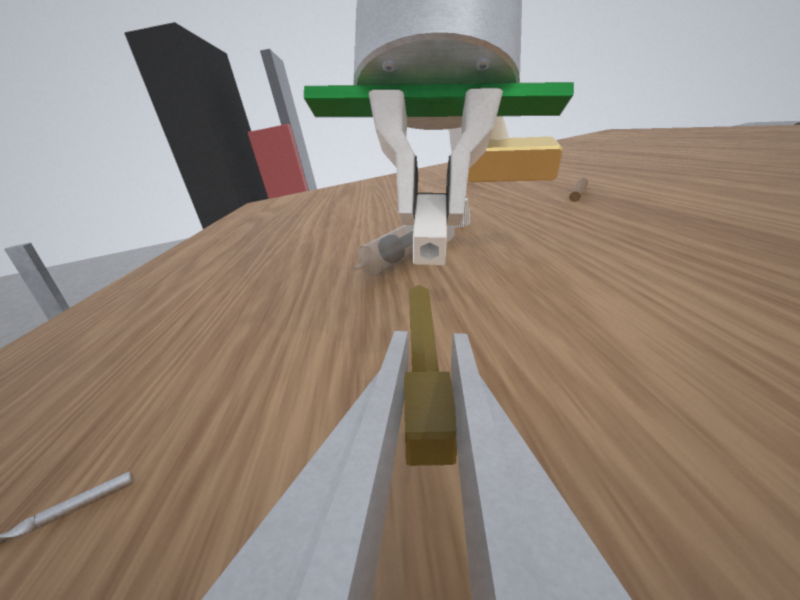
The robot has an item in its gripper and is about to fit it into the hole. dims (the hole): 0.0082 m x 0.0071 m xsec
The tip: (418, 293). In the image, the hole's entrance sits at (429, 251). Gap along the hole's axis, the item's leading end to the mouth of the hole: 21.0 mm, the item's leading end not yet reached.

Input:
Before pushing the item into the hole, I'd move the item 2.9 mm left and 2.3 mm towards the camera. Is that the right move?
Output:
Not yet. That move goes the wrong way. Swing the item's tail end 5° left and 11° away from the camera, pivoting on its tip. Move the item 2.9 mm right and 2.3 mm towards the camera. Then slide it straight in.
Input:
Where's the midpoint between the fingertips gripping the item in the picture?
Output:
(429, 351)
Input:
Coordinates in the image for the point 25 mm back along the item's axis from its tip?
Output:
(422, 340)
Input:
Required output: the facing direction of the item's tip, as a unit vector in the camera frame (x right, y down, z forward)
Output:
[0.00, -0.55, 0.83]
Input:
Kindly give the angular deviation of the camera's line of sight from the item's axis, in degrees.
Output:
33
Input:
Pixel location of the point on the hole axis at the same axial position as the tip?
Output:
(427, 289)
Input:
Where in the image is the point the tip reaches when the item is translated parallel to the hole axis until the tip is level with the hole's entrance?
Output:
(421, 255)
